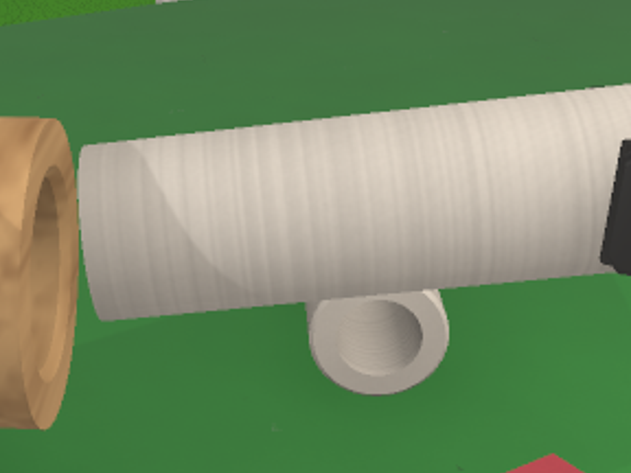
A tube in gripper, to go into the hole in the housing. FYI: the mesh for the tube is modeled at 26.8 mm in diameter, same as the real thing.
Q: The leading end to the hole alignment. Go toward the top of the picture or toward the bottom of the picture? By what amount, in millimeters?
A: Down, 6.1 mm
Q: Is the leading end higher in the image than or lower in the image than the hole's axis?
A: Higher
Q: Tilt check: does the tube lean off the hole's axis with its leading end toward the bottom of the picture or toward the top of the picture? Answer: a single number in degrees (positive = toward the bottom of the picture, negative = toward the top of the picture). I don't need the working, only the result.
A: 7
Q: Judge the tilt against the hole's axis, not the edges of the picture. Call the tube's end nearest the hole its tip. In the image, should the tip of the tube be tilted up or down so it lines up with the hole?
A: up
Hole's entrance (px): [52, 273]
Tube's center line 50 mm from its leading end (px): [429, 198]
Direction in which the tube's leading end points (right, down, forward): [-0.99, 0.10, 0.11]
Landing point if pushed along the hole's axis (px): [67, 232]
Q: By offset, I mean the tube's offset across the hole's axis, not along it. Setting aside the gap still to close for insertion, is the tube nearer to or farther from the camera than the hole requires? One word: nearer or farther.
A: farther
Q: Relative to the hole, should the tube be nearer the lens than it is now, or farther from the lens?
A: Nearer
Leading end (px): [94, 233]
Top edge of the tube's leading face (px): [86, 145]
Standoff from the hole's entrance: 4.1 mm
